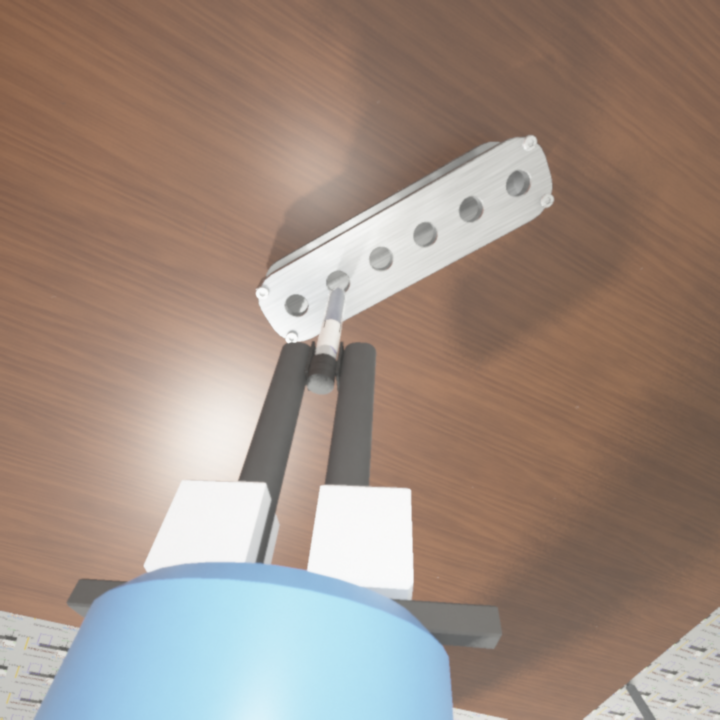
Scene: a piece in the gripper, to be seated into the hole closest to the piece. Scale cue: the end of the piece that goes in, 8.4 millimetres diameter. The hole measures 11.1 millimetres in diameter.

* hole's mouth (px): (338, 282)
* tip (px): (339, 287)
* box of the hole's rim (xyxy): [326, 271, 349, 294]
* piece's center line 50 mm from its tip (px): (326, 353)
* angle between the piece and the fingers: 0°
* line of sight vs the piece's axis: 31°
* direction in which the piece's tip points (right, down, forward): [0.08, -0.65, 0.76]
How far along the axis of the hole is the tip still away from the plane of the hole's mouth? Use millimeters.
Can't tell exactly from nearly end-on: probably 0 to 7 mm. A look from the side would settle it.
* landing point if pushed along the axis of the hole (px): (339, 285)
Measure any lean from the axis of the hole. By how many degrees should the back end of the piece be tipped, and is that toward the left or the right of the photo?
9°, toward the right.
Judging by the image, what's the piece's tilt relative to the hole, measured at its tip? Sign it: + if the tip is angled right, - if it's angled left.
9°
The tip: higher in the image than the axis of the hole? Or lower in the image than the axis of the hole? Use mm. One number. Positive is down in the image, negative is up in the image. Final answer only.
1.4
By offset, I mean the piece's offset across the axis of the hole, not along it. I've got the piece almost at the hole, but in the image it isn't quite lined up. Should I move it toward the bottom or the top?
top
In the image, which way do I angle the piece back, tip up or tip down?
Tip down
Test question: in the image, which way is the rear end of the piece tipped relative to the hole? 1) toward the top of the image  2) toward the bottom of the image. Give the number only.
2
